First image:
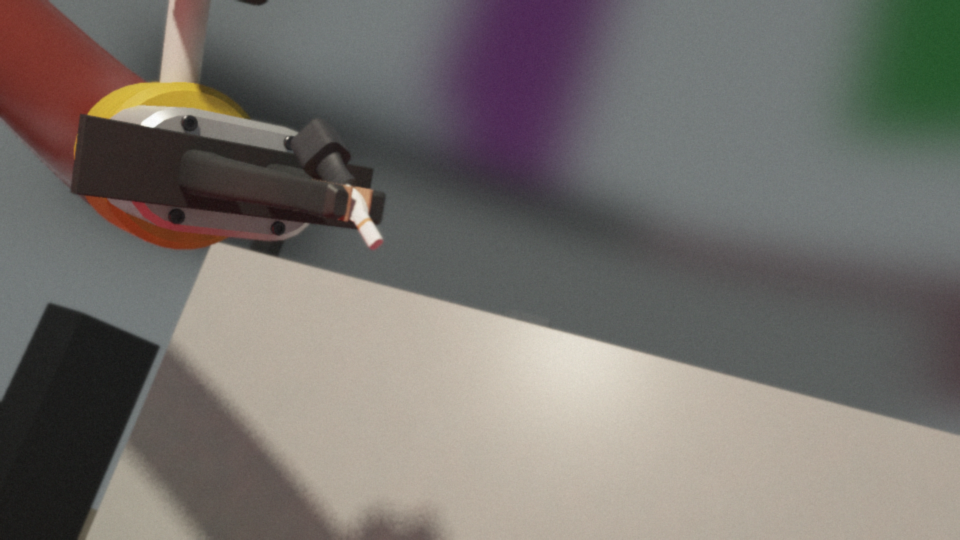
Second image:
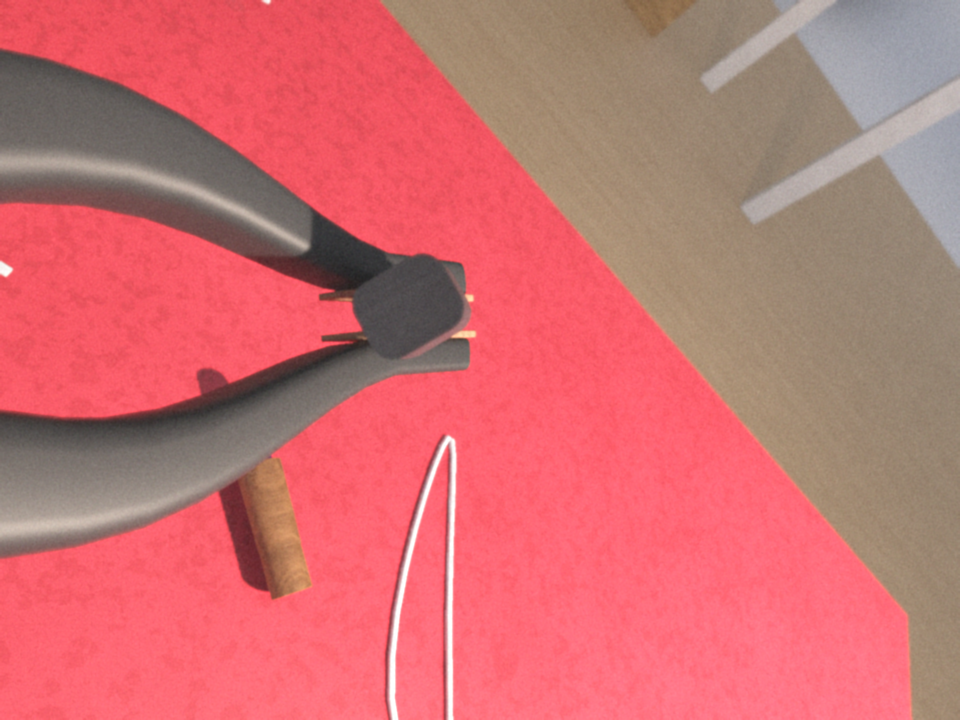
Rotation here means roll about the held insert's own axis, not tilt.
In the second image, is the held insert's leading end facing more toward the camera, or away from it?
Away
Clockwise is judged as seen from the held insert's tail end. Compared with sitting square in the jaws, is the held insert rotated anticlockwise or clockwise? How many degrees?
Anticlockwise, 26°
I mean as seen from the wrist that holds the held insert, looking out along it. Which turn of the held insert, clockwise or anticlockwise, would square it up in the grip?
Clockwise
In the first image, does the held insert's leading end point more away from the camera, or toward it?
Toward
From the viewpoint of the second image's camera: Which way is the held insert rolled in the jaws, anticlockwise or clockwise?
Anticlockwise
